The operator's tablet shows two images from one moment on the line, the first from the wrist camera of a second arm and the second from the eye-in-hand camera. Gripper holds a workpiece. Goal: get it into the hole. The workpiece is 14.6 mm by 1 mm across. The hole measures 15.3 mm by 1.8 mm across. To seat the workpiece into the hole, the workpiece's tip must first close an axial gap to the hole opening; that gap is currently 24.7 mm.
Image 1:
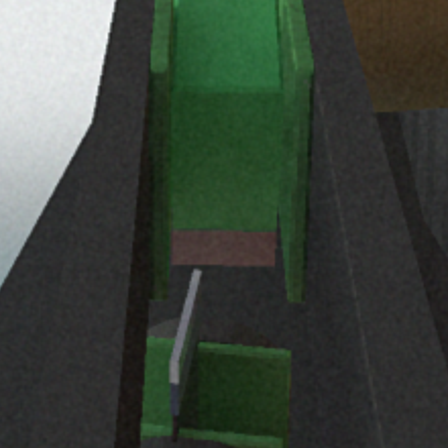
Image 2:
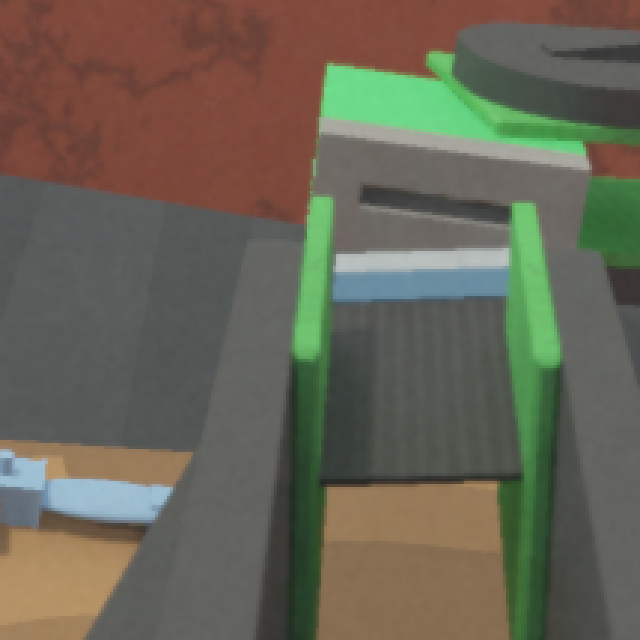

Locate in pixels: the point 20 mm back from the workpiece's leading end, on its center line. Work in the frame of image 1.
[185, 416]
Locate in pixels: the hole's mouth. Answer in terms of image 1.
[222, 182]
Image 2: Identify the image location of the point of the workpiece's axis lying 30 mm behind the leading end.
[439, 418]
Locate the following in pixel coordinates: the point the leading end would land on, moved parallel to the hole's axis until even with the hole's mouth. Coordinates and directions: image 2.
[427, 162]
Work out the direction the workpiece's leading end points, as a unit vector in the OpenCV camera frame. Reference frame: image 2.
[0.00, -0.30, 0.96]
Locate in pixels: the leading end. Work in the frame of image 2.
[431, 257]
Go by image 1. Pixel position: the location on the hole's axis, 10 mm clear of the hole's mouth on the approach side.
[220, 245]
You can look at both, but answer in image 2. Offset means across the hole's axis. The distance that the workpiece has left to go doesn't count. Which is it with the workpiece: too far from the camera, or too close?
Too close to the camera, 4.4 mm.
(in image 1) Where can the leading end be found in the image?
[186, 314]
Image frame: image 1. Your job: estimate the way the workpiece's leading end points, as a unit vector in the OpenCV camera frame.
[0.00, -0.80, -0.59]
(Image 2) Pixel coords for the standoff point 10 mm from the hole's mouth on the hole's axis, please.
[449, 245]
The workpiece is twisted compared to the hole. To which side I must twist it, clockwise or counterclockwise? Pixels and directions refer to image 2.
Clockwise
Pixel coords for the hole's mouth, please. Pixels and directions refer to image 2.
[446, 208]
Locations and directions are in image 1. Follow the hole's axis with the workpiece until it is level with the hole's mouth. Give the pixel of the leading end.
[186, 166]
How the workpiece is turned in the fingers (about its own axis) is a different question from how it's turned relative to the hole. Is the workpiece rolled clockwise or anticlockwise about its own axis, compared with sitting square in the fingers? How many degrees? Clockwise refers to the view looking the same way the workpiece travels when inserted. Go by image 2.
anticlockwise, 4 deg
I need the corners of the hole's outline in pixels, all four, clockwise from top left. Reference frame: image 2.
[362, 186], [533, 211], [530, 229], [359, 205]
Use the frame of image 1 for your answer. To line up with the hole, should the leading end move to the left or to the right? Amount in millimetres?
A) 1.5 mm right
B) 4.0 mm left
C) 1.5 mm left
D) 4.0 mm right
D
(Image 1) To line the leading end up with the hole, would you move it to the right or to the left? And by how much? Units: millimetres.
right, 4.0 mm
